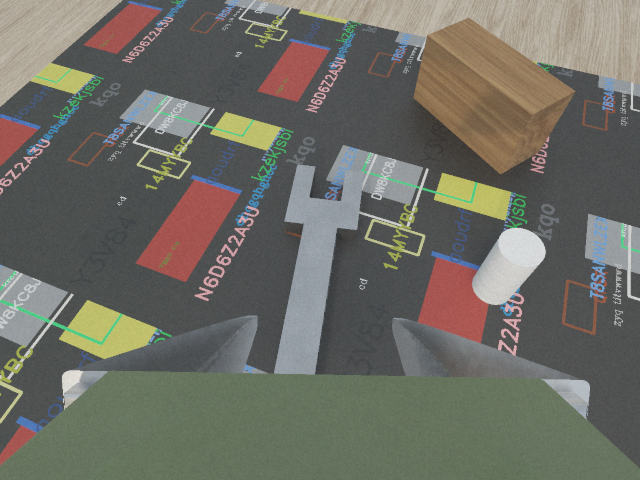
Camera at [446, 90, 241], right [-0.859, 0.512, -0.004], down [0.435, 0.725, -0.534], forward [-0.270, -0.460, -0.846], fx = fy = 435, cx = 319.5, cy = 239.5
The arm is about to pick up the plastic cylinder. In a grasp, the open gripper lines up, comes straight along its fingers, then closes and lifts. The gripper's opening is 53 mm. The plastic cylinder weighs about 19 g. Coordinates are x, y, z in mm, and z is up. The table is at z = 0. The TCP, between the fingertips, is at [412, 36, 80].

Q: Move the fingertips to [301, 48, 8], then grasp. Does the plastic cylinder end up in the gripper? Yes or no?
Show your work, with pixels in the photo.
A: Open fingertips: [451, 292] and [542, 293]
Their height above the table: 8 mm
Way in: clear.
The fingers overlap it by 8 mm from their tips.
They meet a corner or a slope.
That's too steep for friction to hold.
Answer: No

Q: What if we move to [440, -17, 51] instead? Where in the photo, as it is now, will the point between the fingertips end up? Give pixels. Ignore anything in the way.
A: [219, 284]

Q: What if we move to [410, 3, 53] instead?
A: [293, 285]

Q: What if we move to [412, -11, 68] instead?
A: [272, 249]

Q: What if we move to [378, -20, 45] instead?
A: [325, 232]

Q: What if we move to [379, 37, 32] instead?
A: [383, 327]

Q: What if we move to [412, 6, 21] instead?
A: [295, 318]

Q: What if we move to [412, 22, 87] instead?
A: [307, 288]

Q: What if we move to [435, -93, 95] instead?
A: [148, 117]
